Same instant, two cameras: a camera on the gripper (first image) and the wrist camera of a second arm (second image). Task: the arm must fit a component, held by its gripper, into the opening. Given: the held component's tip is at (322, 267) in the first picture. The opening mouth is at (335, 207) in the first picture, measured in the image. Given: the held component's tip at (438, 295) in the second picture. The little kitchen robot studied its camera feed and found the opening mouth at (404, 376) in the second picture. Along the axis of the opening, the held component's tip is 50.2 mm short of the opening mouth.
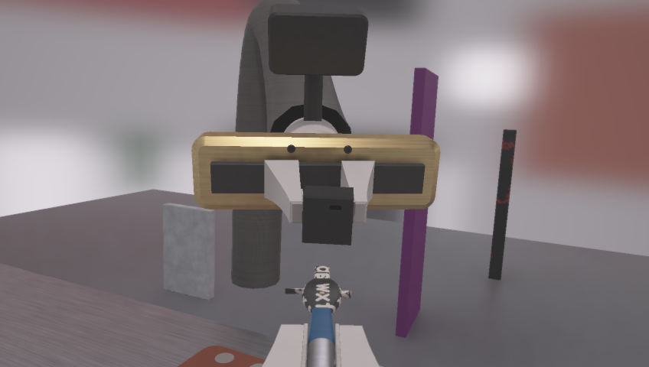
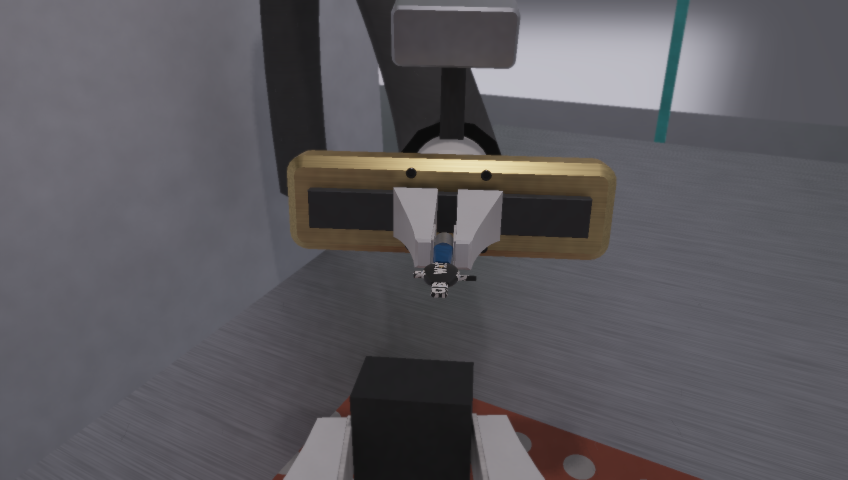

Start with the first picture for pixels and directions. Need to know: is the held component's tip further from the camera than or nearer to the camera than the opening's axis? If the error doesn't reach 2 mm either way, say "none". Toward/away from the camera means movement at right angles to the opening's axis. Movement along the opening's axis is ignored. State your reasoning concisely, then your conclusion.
The first picture: tip at (322, 267), opening at (335, 207)
The second picture: tip at (438, 295), opening at (404, 376)
Let g be the gap along the axis, d the offset away from the first picture's camera, and s the offset to the right in the first picture
s ≈ -2.9 mm
In the first picture it looks 20.8 mm out along the axis: 0.35 g + 0.94 d + 0.02 s = 20.8
In the second picture it looks 25.4 mm out along the axis: 0.55 g - 0.8 d - 0.24 s = 25.4
Solving: g = 50.1 mm, d = 3.5 mm
So: further
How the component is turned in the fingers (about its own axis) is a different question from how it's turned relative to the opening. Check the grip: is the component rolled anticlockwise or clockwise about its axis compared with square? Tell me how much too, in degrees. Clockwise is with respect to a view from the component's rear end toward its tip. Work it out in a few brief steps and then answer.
Across its tip, its midline runs from (315, 267) to (329, 268)
Square in the fingers, that would run from (315, 267) to (329, 268)
So it's rolled about 0°
So: 0 degrees
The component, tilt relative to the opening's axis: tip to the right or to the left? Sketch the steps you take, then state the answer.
Tip at (322, 267)
30 mm back along its center line: (321, 321)
If it were straight, that would be at (316, 319)
The difference has a component of 5.3 px to the right
At about 3.6 px/mm, that's 5.3 / 3.6 = 1.5 mm
Its rear end leans asin(1.5 / 30) = 3° that way, so its tip points to the left
So: left
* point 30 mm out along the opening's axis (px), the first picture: (333, 235)
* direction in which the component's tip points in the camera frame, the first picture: [0.01, -0.31, 0.95]
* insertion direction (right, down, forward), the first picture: [0.06, -0.29, 0.96]
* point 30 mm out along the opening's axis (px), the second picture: (420, 314)
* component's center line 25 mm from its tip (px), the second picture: (441, 266)
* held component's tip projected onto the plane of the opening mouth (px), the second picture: (418, 390)
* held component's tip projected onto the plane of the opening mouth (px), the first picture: (328, 214)
